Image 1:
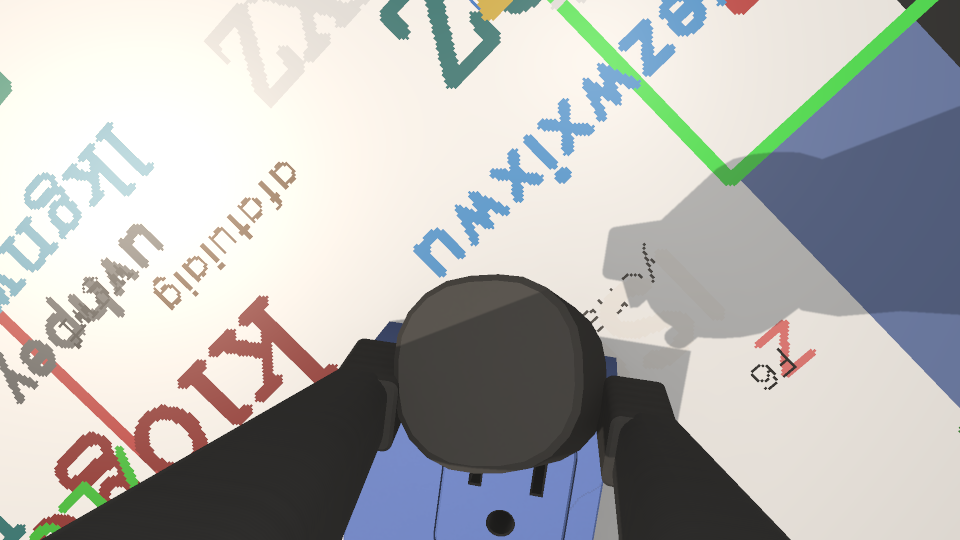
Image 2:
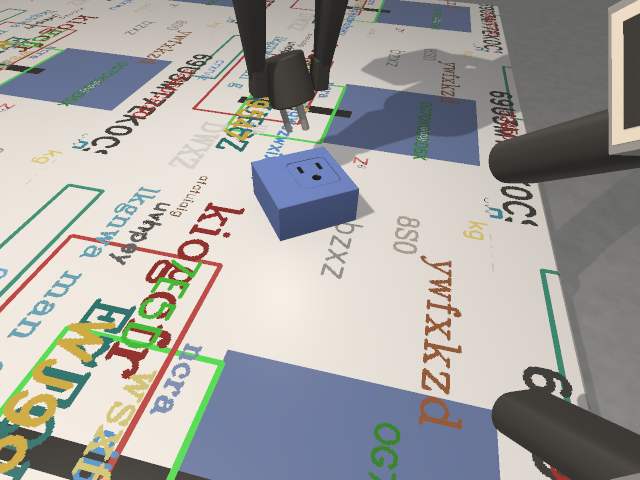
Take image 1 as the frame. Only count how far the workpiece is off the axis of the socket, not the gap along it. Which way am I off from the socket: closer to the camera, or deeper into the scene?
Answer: Closer to the camera.

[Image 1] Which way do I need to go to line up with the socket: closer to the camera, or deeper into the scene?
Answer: Deeper into the scene.

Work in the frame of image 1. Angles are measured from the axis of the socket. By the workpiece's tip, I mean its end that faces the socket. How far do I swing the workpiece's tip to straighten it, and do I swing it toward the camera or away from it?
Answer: 19°, toward the camera

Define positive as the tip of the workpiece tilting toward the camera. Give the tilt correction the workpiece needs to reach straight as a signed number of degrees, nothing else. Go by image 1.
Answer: 19

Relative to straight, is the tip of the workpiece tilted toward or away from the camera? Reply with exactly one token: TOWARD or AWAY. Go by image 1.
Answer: AWAY

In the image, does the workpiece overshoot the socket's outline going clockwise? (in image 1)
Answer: No.

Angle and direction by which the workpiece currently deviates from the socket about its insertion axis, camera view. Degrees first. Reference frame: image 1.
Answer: 12° counterclockwise

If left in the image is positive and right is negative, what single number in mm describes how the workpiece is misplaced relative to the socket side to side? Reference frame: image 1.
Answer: -3.2 mm

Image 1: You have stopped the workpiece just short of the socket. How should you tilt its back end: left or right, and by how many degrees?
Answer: Right, 11°

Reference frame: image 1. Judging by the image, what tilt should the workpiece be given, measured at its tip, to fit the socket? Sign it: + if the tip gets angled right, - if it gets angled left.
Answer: -11°

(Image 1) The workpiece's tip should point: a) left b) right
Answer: a
